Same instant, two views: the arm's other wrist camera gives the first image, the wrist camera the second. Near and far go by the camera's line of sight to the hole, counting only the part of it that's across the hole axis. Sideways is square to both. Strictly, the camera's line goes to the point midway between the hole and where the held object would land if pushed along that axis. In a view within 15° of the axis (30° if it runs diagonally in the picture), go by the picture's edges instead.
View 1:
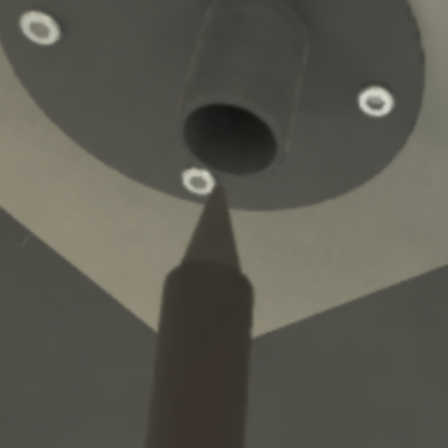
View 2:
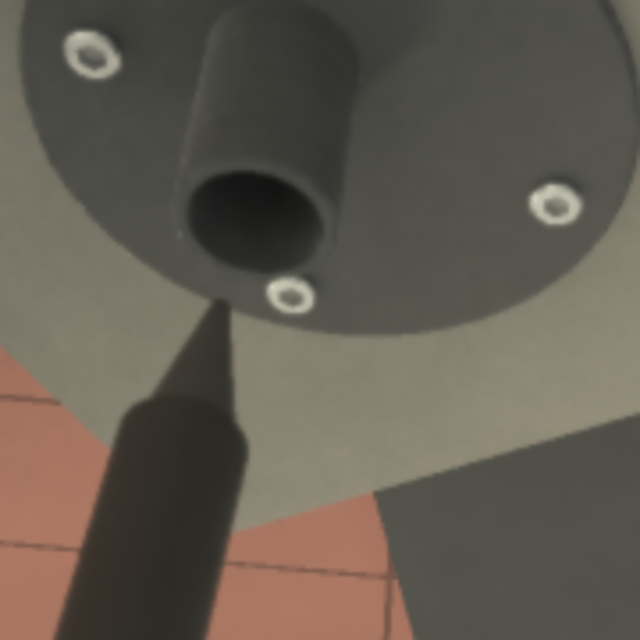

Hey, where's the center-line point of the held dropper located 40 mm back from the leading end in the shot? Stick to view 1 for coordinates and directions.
(198, 413)
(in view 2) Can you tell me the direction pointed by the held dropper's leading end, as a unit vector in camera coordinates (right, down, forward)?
[0.01, -0.74, 0.67]
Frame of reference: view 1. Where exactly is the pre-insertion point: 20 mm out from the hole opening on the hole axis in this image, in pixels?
(205, 236)
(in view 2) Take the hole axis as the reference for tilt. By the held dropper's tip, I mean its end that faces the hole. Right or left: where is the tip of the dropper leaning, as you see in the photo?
right
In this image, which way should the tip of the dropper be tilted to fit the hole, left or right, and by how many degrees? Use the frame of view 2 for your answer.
Left, 3 degrees
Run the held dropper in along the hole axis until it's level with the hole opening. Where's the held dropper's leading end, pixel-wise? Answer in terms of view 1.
(233, 131)
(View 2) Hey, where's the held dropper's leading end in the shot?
(220, 305)
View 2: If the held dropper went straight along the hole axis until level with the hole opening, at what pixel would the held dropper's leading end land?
(237, 216)
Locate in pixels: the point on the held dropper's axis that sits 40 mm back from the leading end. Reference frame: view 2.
(138, 613)
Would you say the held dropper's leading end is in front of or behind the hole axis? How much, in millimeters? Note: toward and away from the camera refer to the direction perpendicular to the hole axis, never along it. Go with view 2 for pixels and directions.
0 mm
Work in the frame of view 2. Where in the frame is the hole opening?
(255, 223)
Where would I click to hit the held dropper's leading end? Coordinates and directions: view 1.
(218, 190)
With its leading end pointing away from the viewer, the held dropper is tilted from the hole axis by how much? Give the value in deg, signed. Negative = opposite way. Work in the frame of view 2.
6
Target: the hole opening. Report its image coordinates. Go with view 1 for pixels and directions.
(230, 140)
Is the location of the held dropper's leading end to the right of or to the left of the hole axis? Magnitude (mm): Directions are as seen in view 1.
0 mm
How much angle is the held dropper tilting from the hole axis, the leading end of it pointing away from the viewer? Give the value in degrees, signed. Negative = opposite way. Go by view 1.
4
